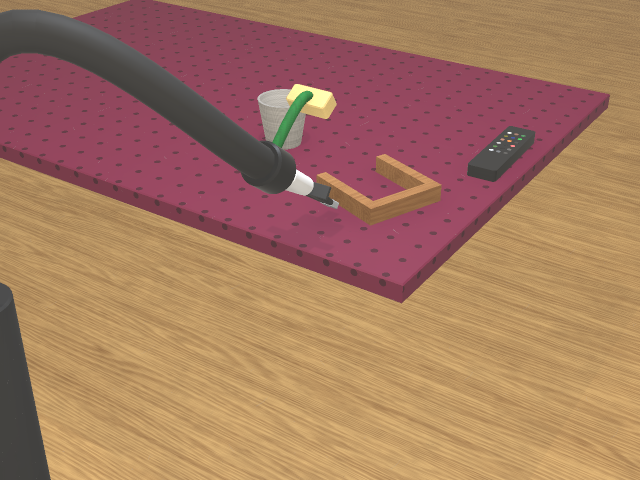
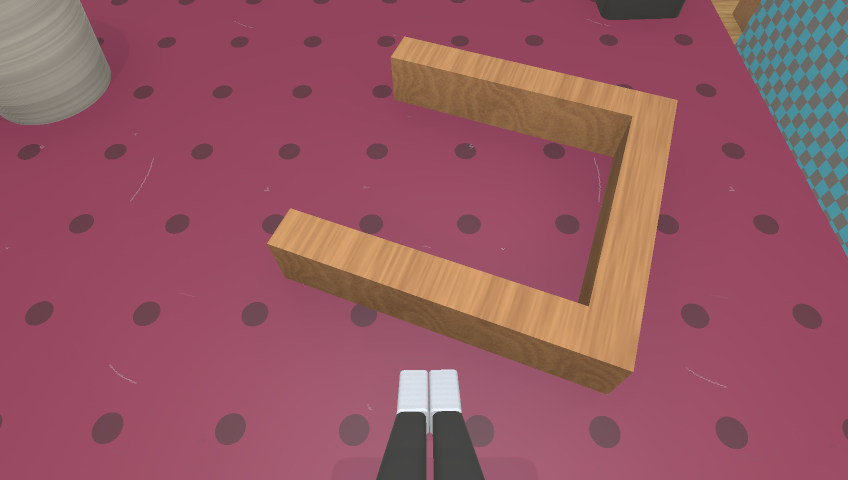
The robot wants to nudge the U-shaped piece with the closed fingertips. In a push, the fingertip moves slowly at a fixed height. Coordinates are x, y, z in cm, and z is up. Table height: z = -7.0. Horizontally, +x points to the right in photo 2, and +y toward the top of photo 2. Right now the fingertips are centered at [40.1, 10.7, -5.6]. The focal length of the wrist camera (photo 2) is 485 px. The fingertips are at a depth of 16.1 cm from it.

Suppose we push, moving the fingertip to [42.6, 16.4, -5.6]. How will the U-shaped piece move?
It slides along with almost no turn.

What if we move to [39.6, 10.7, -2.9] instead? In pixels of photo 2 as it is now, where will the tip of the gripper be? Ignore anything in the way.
[413, 354]

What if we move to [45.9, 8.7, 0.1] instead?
[703, 396]

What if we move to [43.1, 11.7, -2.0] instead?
[534, 310]
